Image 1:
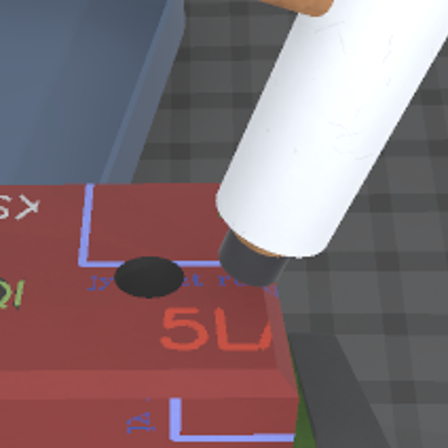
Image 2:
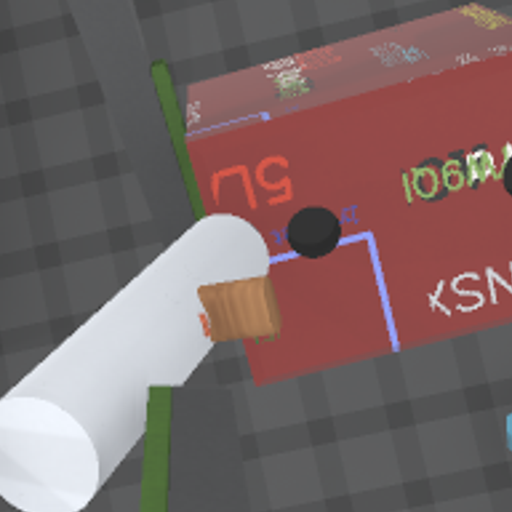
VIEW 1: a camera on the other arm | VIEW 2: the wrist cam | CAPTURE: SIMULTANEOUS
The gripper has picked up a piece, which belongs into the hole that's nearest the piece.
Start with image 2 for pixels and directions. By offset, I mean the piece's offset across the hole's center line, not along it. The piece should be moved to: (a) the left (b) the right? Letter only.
b
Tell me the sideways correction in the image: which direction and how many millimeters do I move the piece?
Right, 10.8 mm
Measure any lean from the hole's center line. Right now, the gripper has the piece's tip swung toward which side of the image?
Right
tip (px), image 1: (247, 265)
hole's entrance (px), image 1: (149, 276)
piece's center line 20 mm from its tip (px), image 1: (327, 110)
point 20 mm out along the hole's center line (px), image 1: (147, 116)
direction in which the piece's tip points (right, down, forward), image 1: [-0.29, 0.73, 0.61]
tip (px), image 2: (239, 242)
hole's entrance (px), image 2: (313, 232)
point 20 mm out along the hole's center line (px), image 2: (329, 276)
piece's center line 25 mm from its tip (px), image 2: (182, 303)
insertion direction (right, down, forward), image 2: [0.02, -0.35, 0.94]
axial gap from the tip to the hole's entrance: 3.2 mm
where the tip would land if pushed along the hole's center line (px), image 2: (238, 236)
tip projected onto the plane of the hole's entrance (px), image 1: (246, 288)
